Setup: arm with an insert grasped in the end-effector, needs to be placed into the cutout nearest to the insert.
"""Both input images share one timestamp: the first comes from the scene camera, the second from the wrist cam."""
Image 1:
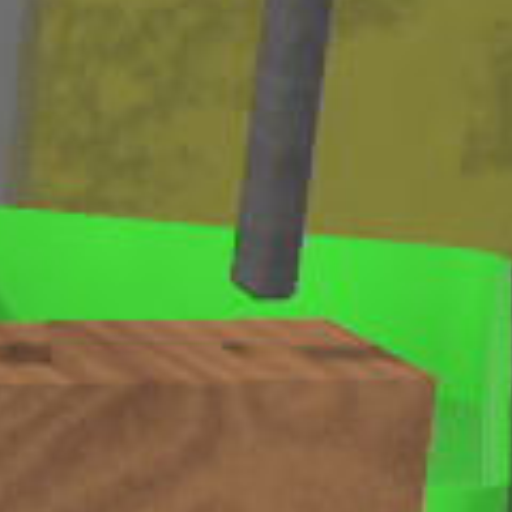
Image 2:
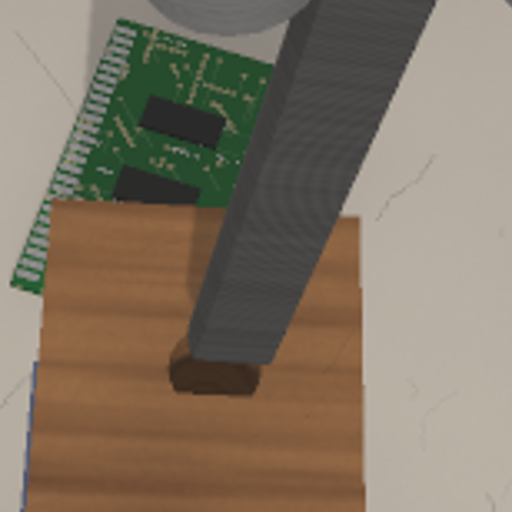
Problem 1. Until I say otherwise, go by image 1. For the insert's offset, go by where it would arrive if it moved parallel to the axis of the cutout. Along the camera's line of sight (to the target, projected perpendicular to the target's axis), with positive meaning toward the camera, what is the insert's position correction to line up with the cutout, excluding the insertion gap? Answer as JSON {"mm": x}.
{"mm": -0.9}
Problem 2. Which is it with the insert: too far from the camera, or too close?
Too close to the camera, 0.9 mm.
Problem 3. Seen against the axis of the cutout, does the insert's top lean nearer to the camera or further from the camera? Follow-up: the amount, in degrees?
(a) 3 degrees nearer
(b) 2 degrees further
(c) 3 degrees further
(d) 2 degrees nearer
a
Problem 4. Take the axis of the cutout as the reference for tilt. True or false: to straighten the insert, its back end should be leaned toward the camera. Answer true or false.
false
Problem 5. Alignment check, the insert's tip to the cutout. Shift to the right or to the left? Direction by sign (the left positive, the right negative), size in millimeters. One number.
0.3
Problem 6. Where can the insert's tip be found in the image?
(259, 292)
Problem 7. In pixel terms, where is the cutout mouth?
(250, 351)
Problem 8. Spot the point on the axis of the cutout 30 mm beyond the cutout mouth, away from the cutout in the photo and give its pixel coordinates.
(277, 92)
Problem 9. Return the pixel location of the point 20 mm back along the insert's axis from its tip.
(280, 121)
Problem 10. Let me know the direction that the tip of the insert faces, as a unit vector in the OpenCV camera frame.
[-0.06, 0.92, 0.40]
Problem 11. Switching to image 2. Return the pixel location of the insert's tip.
(231, 339)
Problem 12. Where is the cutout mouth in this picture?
(214, 369)
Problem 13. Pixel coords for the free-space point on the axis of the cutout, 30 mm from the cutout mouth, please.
(246, 221)
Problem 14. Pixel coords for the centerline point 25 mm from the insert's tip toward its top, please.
(280, 214)
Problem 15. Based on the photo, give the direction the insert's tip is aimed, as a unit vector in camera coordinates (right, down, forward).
[-0.19, 0.49, 0.85]
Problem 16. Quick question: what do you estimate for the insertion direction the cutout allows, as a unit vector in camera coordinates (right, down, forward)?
[-0.13, 0.50, 0.85]
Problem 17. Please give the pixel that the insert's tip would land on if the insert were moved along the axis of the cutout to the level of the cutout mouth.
(224, 370)
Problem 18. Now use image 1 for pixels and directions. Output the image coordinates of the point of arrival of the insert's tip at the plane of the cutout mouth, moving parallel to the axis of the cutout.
(253, 353)
